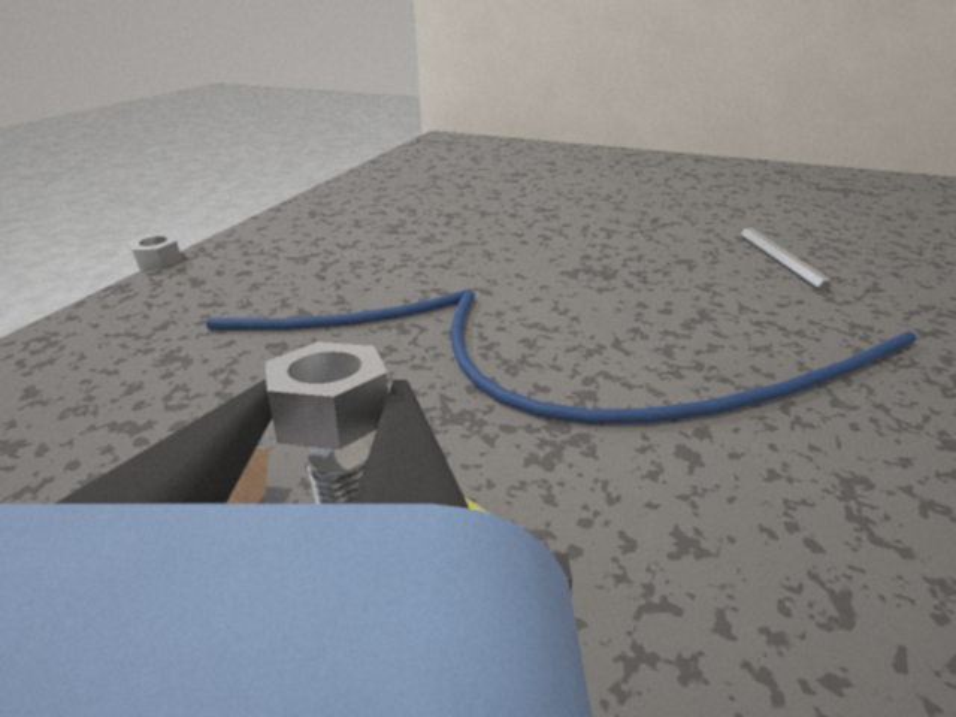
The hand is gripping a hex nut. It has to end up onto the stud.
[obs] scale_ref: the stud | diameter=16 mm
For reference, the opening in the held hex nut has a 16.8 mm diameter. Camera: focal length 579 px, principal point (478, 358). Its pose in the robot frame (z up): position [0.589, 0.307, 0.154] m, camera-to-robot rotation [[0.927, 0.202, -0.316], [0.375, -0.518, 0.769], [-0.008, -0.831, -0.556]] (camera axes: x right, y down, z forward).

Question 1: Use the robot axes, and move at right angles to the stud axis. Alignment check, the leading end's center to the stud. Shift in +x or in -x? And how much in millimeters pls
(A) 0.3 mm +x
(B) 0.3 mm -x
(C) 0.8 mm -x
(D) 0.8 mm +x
D
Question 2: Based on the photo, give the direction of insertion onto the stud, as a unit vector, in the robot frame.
[0.00, 0.00, -1.00]
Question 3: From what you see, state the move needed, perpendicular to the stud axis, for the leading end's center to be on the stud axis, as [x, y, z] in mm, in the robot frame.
[0.8, -0.9, 0.0]
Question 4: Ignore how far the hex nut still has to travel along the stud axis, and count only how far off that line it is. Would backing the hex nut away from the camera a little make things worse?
Yes
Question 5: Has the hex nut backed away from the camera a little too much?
Yes
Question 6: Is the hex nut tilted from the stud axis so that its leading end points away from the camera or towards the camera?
Towards
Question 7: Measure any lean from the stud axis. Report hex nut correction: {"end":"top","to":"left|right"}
{"end":"top","to":"left"}
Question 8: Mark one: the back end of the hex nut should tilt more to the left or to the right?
left
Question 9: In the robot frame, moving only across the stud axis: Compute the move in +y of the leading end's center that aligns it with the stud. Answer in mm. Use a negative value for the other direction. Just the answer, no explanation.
-0.9
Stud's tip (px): (338, 451)
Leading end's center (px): (331, 417)
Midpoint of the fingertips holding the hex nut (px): (337, 390)
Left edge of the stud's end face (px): (308, 458)
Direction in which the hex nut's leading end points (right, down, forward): [0.00, 0.90, 0.43]
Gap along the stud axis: 10.0 mm
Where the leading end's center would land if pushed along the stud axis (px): (337, 448)
